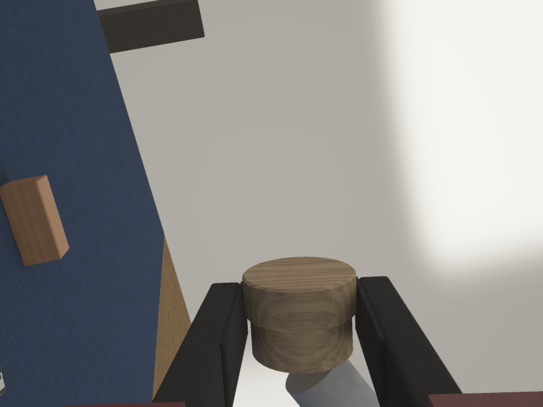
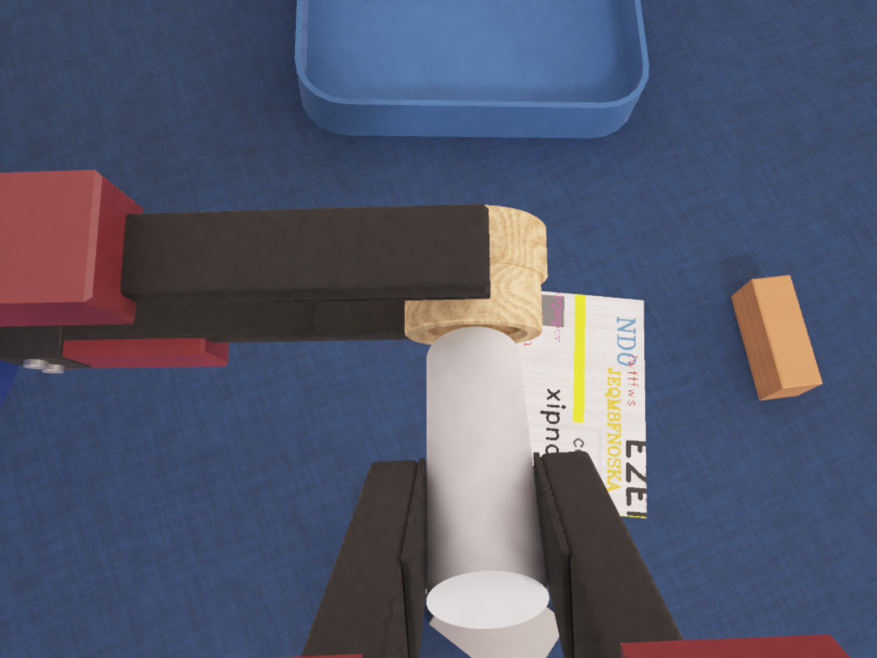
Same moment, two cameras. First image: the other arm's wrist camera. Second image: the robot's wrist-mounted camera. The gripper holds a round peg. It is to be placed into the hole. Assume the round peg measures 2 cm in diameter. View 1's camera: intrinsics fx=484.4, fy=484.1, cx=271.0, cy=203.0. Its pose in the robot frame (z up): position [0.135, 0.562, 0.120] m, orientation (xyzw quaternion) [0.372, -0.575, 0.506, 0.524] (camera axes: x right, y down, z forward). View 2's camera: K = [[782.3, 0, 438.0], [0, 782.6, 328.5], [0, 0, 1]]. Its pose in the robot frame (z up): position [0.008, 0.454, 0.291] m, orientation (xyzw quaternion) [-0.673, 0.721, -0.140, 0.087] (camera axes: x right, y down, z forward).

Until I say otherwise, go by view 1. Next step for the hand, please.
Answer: Swing the round peg's rear end 34° left and 3° towards the camera, pivoting on its tip. Move the round peg 3 mm left. Then slide it straight in.
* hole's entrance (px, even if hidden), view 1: [302, 349]
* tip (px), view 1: [311, 367]
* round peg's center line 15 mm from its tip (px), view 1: [341, 403]
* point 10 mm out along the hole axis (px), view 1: [303, 380]
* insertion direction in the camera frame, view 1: [-0.06, -0.99, -0.16]
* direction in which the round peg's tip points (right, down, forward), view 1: [-0.61, -0.78, -0.14]
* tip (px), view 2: [473, 360]
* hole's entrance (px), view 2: [473, 335]
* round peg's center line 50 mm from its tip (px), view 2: [486, 577]
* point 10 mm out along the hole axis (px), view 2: [474, 380]
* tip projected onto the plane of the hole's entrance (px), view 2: [472, 332]
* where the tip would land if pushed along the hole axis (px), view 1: [311, 348]
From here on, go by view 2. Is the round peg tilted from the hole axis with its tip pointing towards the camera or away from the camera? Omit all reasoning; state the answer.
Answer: away
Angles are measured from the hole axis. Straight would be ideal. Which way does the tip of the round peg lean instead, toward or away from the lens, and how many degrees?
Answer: Away from the lens, 34°
